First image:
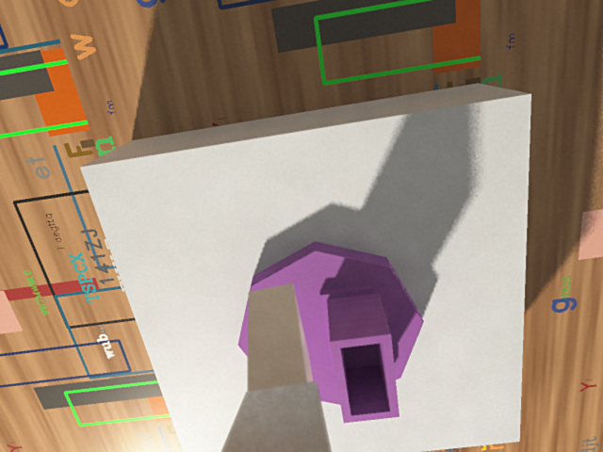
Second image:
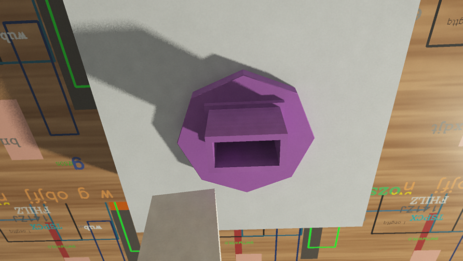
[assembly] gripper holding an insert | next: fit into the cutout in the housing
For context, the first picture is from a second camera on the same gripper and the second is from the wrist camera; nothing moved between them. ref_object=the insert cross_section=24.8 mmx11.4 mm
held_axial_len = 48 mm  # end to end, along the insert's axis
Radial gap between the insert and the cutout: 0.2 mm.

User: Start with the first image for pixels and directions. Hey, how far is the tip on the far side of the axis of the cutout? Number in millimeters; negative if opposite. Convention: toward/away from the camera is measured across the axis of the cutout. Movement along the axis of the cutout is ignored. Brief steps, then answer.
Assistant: The first image: tip at (280,325), cutout at (366,380)
The second image: tip at (185,203), cutout at (246,154)
Let g be the gap along the axis, d the offset away from the first image's camera, and s the offset to the right in the first image
s ≈ -22.9 mm
In the first image it looks -16.6 mm out along the axis: 0.67 g + 0.73 d + 0.09 s = -16.6
In the second image it looks -26.0 mm across the axis (right is positive): 0.99 d + 0.12 s = -26.0
Solving: g = 3.9 mm, d = -23.5 mm
Answer: -23.5

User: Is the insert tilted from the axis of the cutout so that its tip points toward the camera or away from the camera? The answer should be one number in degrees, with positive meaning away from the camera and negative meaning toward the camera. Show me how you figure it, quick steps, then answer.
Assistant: Tip at (280,325)
10 mm back along its center line: (282,352)
If it were straight, that would be at (277,349)
The difference has a component of 3.5 px away from the camera
At about 3.38 px/mm, that's 3.5 / 3.38 = 1.0 mm
Its tail end leans asin(1.0 / 10) = 6° that way, so its tip points toward the camera
Answer: -6

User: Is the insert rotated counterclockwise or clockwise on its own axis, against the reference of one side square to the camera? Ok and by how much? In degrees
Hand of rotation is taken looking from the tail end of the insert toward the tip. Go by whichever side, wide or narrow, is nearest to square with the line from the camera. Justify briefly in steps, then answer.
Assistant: Across its tip, its midline runs from (258,329) to (301,320)
Square to the camera, that would run from (258,327) to (301,322)
So it's rolled about 7° counterclockwise
Answer: Counterclockwise, 7 deg

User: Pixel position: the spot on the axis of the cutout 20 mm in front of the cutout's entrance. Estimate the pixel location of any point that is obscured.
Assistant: (376,438)

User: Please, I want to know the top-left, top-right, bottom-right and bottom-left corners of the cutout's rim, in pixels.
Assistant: (340,348), (382,342), (390,411), (351,415)

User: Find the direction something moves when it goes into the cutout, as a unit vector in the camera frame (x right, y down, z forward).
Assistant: [0.02, -0.38, 0.93]

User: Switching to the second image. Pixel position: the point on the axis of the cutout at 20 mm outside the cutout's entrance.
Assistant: (248,190)

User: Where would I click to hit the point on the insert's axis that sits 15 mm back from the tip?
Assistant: (183,230)

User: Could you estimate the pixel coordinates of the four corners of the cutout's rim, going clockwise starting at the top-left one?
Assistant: (212,142), (280,139), (279,165), (214,167)

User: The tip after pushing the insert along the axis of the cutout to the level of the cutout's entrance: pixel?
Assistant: (186,196)

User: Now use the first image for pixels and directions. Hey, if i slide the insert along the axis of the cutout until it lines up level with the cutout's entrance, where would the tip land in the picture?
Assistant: (280,316)
